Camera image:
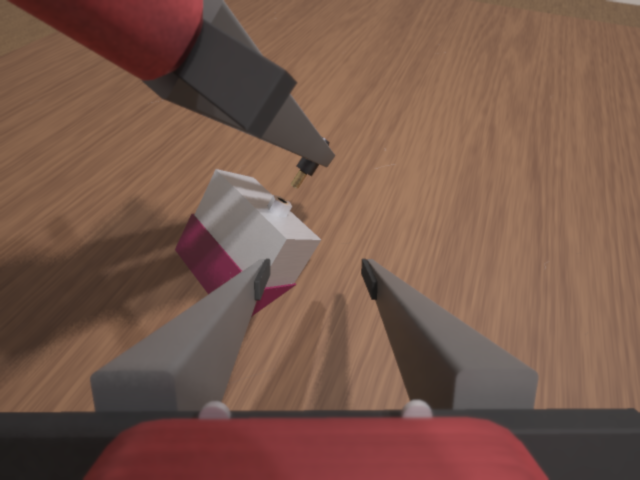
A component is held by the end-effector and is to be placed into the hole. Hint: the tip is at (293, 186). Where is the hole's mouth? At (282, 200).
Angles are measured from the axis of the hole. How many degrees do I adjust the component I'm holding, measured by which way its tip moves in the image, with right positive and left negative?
3°

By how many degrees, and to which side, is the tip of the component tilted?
3° to the left

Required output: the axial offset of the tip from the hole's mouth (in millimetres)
10.1 mm

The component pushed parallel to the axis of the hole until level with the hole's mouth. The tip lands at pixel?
(285, 201)

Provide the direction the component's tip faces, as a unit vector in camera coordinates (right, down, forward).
[-0.55, 0.81, 0.19]

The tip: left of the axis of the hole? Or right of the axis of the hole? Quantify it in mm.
Right, 1.8 mm

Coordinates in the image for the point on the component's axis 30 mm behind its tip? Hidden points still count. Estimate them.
(321, 143)
